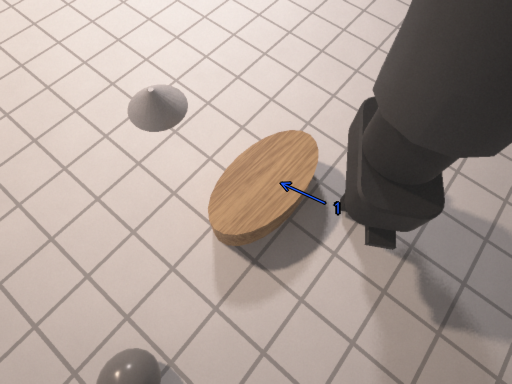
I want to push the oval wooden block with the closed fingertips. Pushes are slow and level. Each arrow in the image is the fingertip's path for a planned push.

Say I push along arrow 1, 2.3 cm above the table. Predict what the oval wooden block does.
It slides, and turns counterclockwise by about 15° (seen from above).

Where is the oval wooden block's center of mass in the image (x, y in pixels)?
(264, 187)
